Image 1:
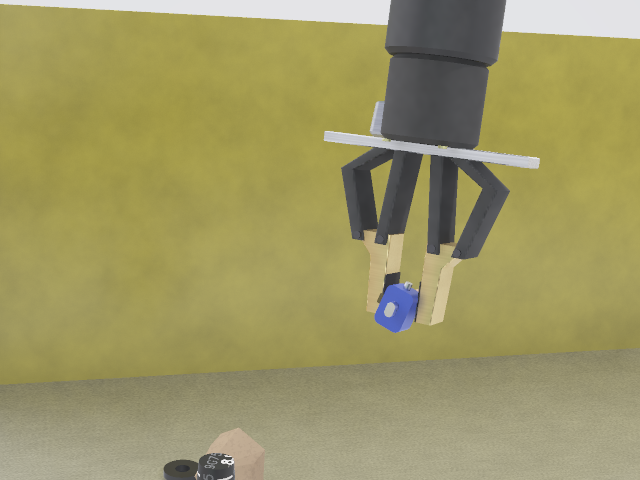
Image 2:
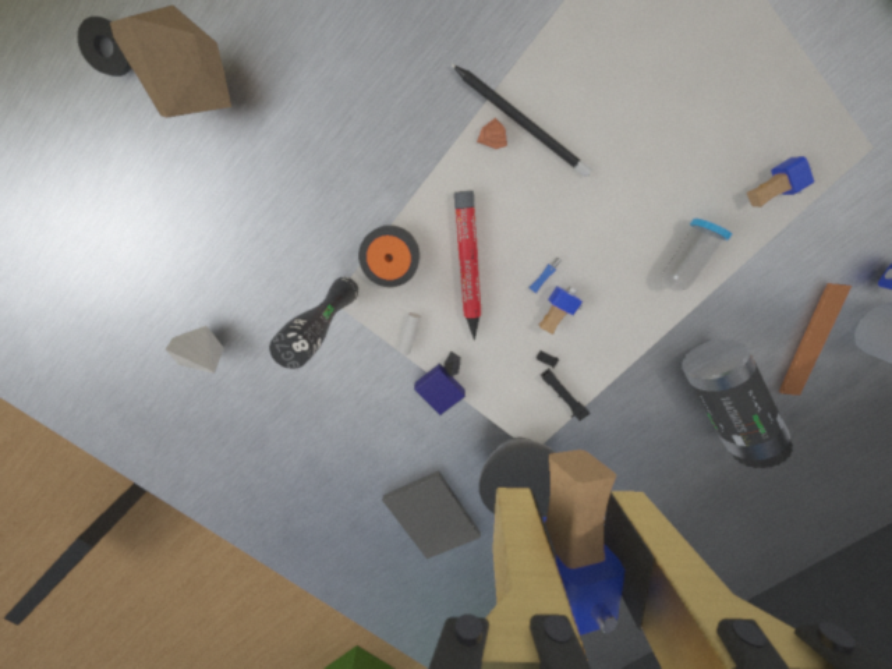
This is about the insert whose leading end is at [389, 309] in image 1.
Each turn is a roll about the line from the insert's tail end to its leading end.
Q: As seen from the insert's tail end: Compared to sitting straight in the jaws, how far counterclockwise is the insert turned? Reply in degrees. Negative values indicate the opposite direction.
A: +17
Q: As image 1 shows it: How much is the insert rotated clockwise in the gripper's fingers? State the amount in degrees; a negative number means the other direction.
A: +17
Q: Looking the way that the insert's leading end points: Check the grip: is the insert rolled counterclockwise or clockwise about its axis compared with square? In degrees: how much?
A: 17° counterclockwise
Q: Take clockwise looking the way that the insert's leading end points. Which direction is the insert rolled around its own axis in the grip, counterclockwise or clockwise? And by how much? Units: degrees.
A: 17° counterclockwise
